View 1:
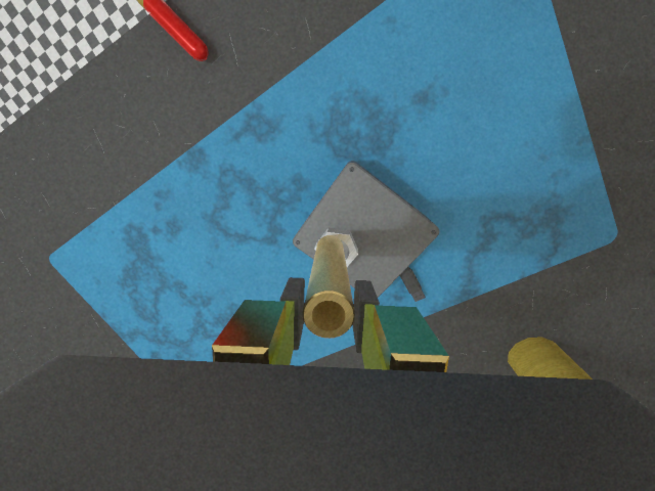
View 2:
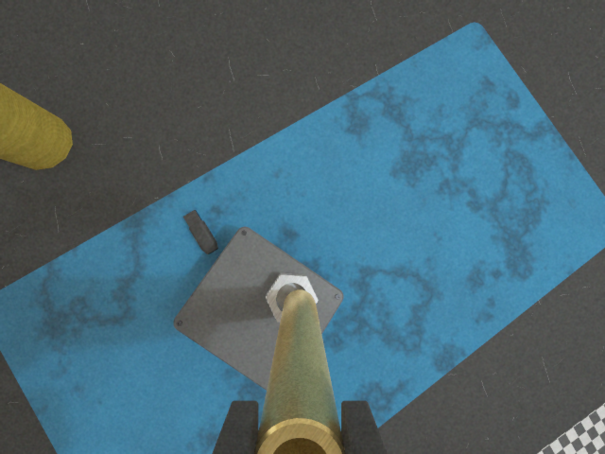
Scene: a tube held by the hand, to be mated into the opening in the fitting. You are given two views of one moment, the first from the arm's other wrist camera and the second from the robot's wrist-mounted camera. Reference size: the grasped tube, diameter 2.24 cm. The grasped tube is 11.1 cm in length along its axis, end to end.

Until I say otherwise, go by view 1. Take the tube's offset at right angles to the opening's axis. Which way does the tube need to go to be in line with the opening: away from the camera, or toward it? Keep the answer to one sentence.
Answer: It needs to go away from the camera.

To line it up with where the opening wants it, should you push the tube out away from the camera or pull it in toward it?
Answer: Push out

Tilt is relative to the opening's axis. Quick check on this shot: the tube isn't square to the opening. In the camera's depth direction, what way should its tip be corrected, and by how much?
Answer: Toward the camera, 7°

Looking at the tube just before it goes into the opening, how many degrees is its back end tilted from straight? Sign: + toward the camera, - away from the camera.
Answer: +7°

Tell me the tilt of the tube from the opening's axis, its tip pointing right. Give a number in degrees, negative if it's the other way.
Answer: -4

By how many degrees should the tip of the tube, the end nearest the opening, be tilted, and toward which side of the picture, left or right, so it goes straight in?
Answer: 4° to the right
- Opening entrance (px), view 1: (336, 251)
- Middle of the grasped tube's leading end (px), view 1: (329, 248)
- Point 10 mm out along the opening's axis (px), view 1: (335, 256)
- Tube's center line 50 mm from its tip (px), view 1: (329, 267)
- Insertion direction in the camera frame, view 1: [0.11, -0.34, 0.94]
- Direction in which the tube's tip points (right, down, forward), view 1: [0.02, -0.24, 0.97]
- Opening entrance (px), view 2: (292, 298)
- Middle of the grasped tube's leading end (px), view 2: (299, 305)
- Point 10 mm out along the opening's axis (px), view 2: (292, 302)
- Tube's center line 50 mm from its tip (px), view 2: (299, 340)
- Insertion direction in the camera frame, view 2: [-0.08, 0.11, 0.99]
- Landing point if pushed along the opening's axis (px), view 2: (299, 304)
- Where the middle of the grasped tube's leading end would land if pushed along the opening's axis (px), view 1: (330, 246)
